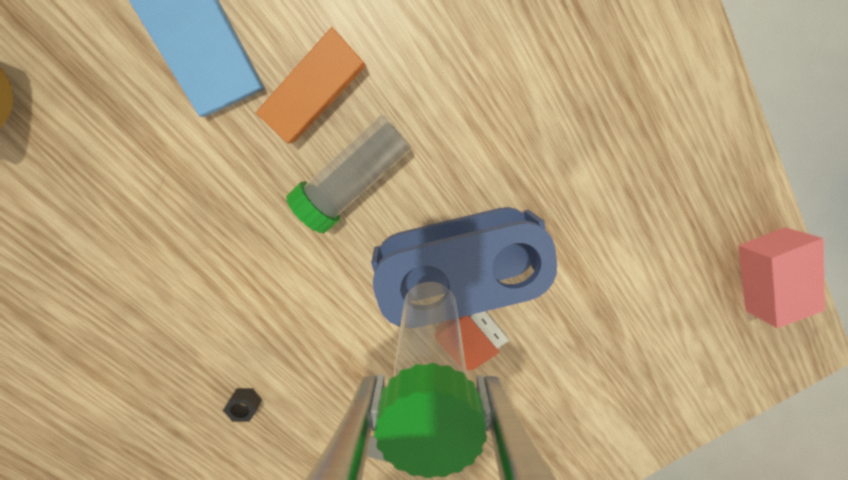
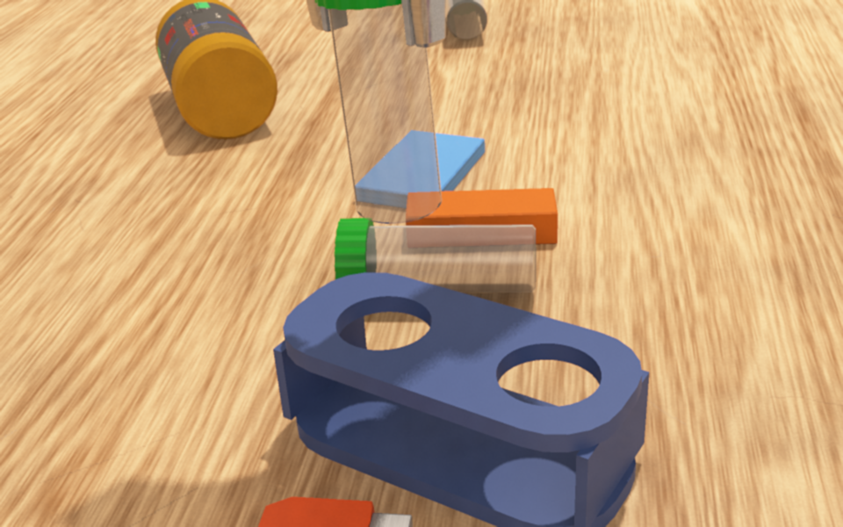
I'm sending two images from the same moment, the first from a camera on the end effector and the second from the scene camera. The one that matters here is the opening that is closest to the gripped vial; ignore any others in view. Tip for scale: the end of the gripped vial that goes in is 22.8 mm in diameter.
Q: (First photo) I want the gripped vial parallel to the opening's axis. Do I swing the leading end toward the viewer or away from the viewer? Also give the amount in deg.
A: toward, 1.3°
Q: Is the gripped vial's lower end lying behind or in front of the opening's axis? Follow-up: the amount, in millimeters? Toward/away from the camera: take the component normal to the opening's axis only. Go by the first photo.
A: in front, 8.7 mm
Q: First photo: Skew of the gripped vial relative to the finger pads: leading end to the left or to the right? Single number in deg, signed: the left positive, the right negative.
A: 0.0
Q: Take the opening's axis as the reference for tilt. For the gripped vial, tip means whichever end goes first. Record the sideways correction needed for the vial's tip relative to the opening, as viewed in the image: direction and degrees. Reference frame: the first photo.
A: Left, 4.5°
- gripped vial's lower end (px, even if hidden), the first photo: [430, 304]
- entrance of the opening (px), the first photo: [425, 288]
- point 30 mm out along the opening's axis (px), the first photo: [429, 319]
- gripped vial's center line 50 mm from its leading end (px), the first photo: [430, 389]
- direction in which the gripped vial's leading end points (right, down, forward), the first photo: [0.01, -0.30, 0.95]
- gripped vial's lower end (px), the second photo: [399, 207]
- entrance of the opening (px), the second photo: [383, 322]
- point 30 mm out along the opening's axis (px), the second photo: [375, 226]
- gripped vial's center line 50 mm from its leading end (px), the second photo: [377, 19]
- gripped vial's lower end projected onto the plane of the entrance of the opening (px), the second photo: [406, 308]
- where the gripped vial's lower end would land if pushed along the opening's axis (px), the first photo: [424, 273]
